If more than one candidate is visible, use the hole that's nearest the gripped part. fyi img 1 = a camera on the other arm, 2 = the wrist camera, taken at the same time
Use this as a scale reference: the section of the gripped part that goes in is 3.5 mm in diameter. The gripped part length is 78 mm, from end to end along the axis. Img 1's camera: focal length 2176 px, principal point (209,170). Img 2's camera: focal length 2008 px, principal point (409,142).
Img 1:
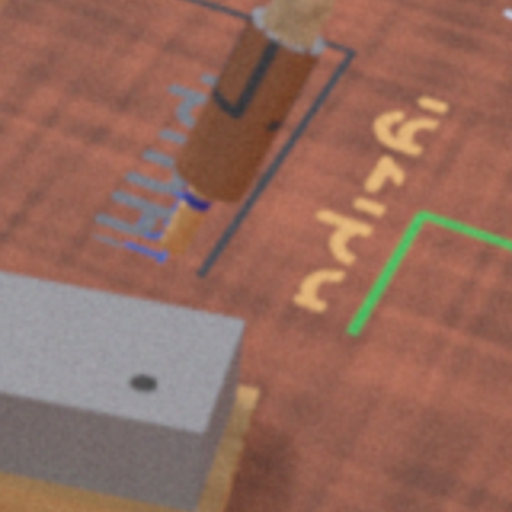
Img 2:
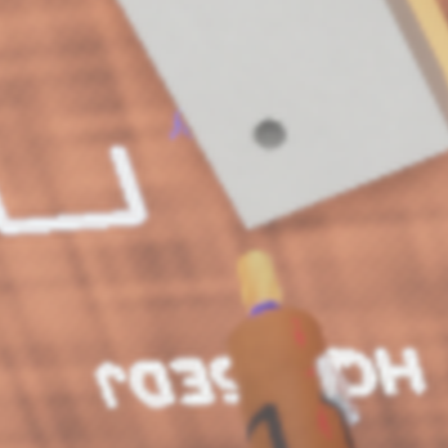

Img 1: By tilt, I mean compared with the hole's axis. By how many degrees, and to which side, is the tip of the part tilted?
20° to the left
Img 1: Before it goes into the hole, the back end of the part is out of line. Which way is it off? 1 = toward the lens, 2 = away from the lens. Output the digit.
2
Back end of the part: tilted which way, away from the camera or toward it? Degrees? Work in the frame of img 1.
Away from the camera, 3°
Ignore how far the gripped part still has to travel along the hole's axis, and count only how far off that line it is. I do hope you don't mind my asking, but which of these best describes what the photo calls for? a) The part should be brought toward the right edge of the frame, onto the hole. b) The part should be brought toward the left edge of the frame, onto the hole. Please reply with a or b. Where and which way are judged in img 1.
b
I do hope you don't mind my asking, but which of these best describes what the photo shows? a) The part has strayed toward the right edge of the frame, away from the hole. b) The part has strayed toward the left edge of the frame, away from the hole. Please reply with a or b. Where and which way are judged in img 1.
a
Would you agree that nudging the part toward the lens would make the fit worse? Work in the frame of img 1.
Yes
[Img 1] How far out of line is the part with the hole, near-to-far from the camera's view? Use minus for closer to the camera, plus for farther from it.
-2 mm
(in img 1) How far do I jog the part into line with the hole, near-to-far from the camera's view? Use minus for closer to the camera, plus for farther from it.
+2 mm
